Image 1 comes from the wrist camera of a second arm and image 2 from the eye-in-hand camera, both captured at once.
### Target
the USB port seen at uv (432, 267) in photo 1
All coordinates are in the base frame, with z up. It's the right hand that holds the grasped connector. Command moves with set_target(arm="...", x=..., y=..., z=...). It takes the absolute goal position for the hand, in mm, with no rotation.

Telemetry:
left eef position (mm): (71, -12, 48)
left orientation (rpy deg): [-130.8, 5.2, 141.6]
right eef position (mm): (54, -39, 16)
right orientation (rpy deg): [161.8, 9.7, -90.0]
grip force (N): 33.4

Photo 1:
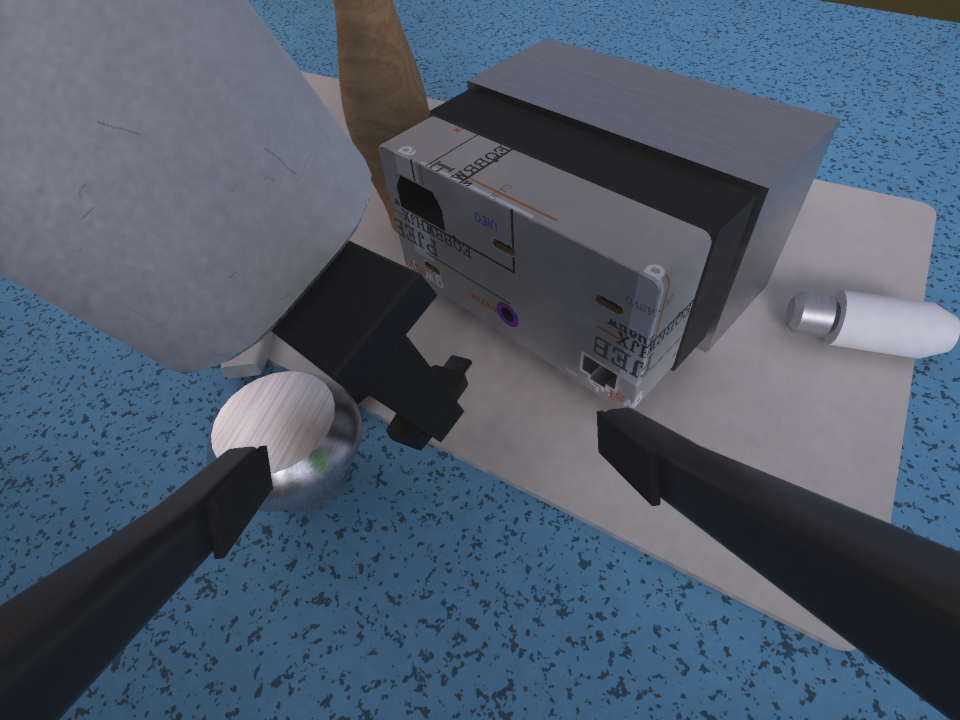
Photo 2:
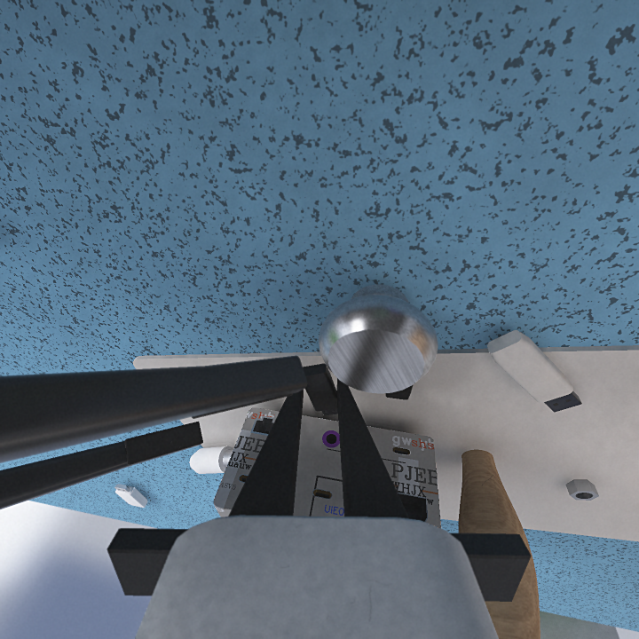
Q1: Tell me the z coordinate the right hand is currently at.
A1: 16 mm

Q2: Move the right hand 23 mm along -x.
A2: set_target(arm="right", x=31, y=-39, z=16)
